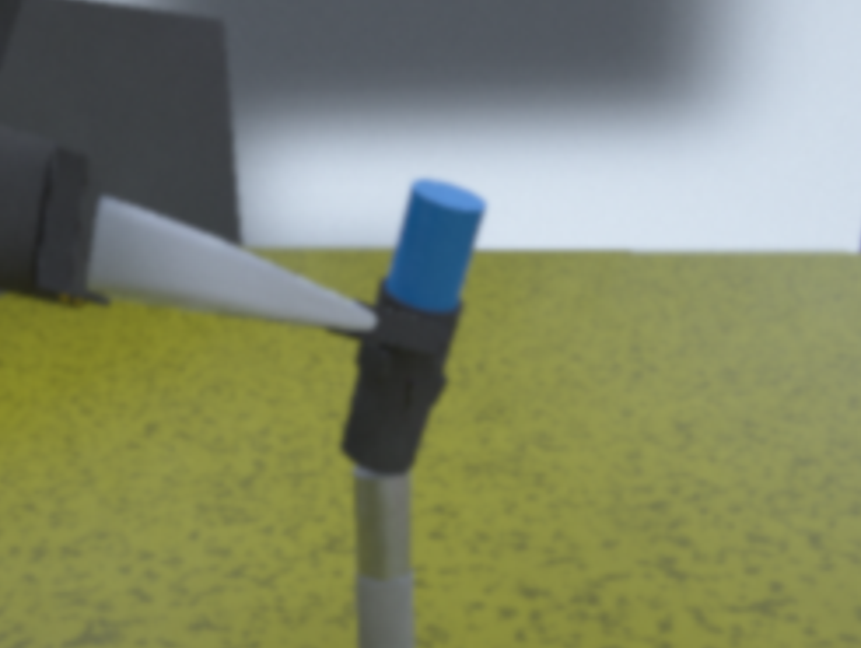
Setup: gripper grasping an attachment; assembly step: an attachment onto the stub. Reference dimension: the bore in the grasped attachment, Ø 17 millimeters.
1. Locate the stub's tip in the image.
(381, 469)
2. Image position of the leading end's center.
(377, 454)
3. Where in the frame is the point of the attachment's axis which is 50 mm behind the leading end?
(425, 281)
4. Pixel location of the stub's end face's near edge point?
(381, 478)
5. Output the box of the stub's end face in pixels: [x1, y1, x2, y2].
[352, 461, 410, 478]
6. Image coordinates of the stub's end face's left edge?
(352, 470)
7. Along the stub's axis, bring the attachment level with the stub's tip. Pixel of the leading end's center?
(377, 467)
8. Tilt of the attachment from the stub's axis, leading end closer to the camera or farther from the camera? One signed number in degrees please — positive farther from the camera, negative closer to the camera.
14
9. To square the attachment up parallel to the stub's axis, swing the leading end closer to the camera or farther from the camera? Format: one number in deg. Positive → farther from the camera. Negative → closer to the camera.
-14
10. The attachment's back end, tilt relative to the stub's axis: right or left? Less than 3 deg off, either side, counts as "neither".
Right
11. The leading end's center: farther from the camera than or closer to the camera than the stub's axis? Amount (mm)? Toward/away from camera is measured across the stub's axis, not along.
Can't tell exactly from this view: somewhere between 1.0 mm closer and 13.0 mm farther. A closer look or another angle would help.
